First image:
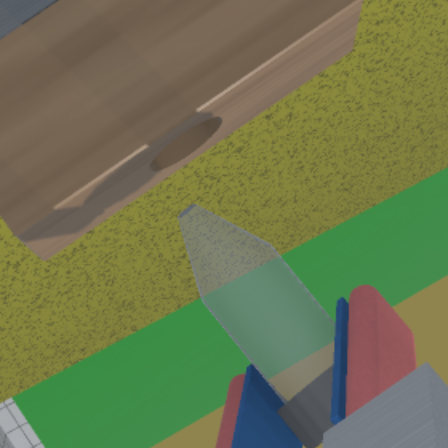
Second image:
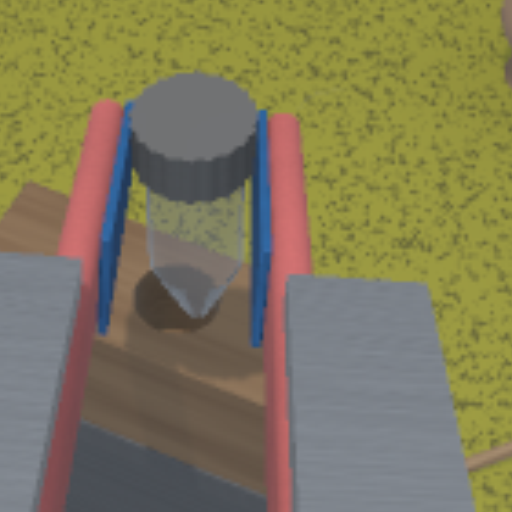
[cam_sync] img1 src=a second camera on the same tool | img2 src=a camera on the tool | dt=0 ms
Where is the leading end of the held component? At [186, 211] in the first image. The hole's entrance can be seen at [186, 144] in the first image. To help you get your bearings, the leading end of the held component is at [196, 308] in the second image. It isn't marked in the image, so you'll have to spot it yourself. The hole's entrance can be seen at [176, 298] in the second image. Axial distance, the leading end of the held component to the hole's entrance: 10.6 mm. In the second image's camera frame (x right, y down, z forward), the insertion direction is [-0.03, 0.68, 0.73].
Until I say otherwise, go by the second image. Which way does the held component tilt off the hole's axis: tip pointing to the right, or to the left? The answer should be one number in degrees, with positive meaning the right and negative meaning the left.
+4
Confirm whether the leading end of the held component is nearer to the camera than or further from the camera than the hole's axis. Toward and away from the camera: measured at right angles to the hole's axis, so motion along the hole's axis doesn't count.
Nearer
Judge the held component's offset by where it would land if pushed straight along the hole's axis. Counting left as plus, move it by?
3.3 mm
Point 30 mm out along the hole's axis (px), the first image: [292, 295]
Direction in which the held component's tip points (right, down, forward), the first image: [-0.63, -0.78, 0.04]
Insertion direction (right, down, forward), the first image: [-0.57, -0.82, 0.04]
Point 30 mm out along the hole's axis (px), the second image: [185, 174]
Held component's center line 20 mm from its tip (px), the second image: [195, 221]
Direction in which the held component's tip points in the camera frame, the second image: [0.03, 0.69, 0.72]
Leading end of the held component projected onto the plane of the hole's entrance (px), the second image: [193, 348]
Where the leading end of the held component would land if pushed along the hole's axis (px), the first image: [147, 155]
